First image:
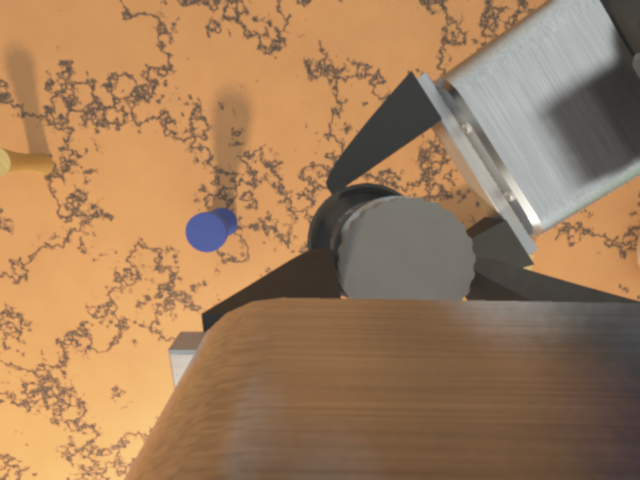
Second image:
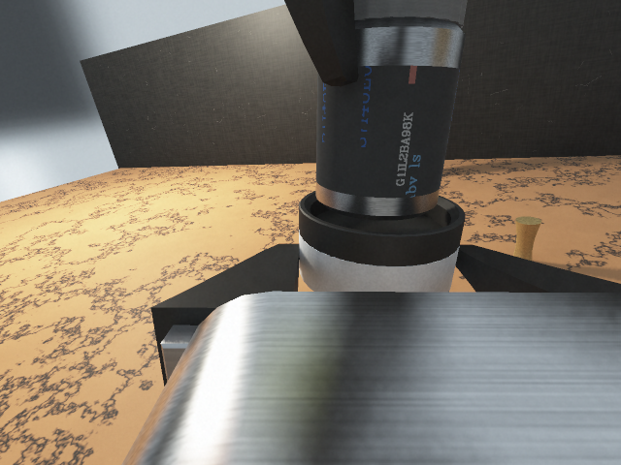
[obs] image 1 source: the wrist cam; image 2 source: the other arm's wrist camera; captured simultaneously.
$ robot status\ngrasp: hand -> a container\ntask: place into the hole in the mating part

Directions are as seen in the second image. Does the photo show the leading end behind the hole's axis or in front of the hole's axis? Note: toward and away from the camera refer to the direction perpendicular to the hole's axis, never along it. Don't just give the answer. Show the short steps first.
Leading end at [374, 202], hole at [378, 203]
Gap along the axis ≈ 1.2 mm
Pushed straight in, it lands at [373, 205]
Its miss has a component of 2.1 px toward the viewer
Scale that way ≈ 0.93 px/mm
Offset = 2.1 / 0.93 = 2.3 mm
Final answer: In front
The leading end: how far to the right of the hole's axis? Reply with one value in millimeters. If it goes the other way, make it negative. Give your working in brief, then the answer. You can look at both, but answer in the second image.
Leading end at [374, 202], hole at [378, 203]
Gap along the axis ≈ 1.2 mm
Pushed straight in, it lands at [373, 205]
Its miss has a component of 4.5 px to the left
Scale that way ≈ 3.16 px/mm
Offset = 4.5 / 3.16 = 1.4 mm
Final answer: -1.4
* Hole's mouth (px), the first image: [366, 243]
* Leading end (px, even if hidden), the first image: [372, 244]
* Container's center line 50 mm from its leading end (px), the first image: [399, 260]
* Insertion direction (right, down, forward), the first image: [0.01, -0.09, 1.00]
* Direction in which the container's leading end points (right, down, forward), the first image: [0.01, -0.09, 1.00]
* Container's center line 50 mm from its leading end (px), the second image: [390, 16]
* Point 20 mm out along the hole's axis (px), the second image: [384, 140]
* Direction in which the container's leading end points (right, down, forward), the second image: [0.00, 0.92, 0.40]
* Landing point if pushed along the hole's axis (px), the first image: [372, 244]
